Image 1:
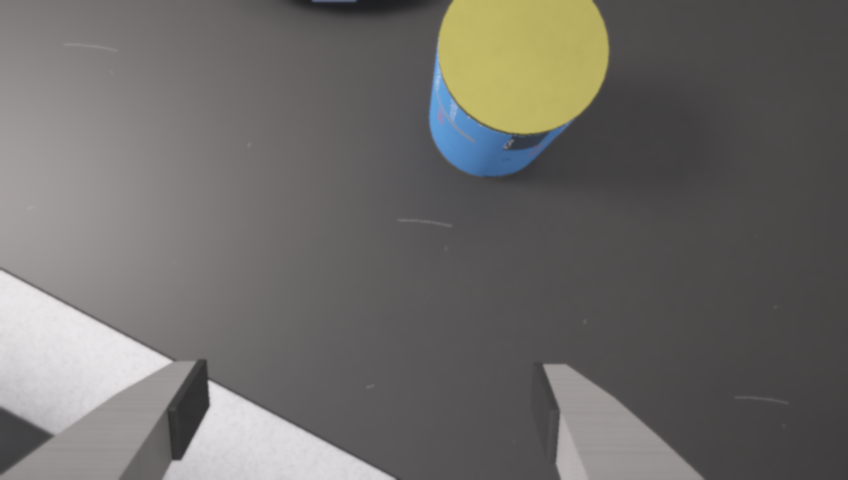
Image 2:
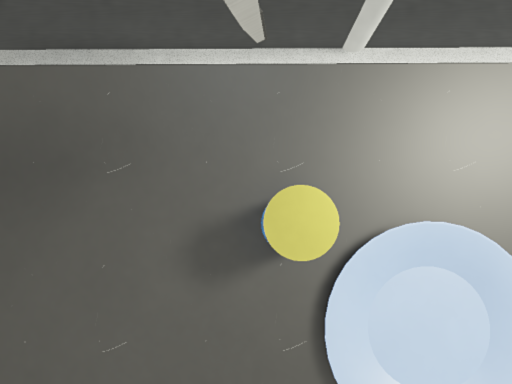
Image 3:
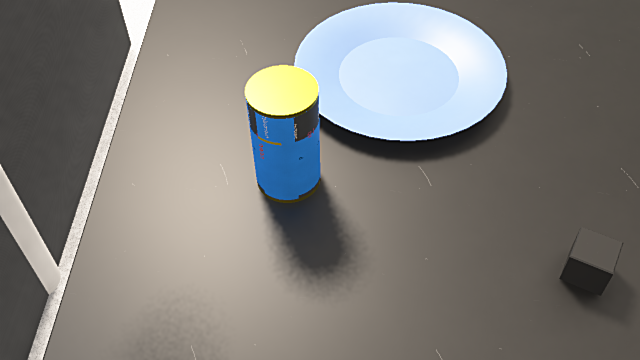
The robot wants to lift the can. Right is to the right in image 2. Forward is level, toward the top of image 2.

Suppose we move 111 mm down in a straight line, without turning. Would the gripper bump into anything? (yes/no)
no
